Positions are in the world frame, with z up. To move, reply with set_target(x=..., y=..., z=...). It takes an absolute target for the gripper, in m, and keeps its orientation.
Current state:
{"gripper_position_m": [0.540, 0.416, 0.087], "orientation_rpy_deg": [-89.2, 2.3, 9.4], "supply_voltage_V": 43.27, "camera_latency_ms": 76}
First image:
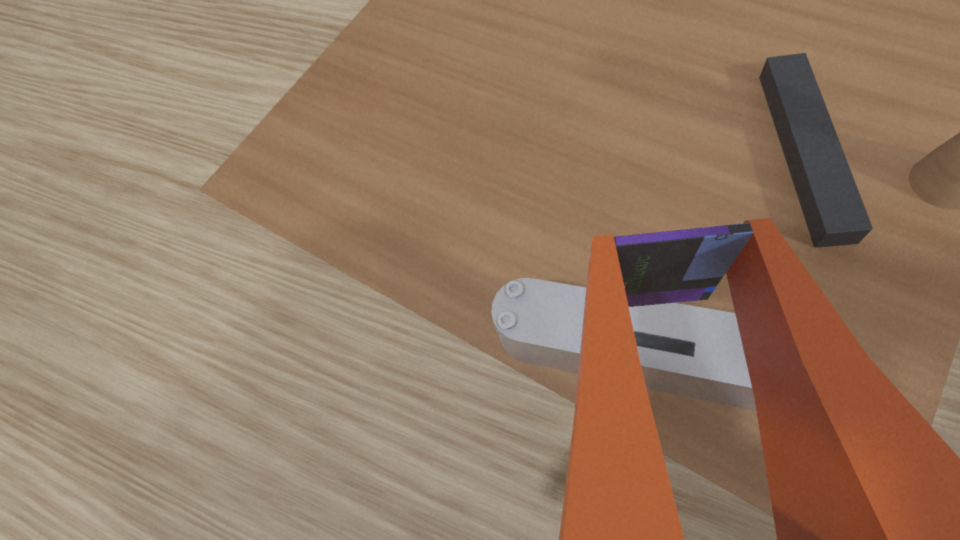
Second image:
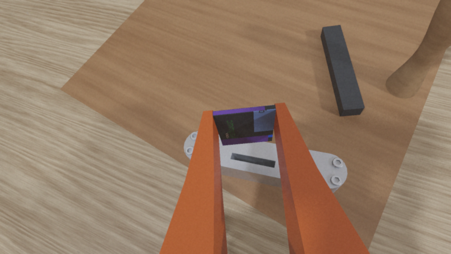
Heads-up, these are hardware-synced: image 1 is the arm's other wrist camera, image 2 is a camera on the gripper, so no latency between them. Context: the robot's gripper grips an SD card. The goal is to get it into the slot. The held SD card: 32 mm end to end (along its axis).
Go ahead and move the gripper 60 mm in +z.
set_target(x=0.540, y=0.416, z=0.147)
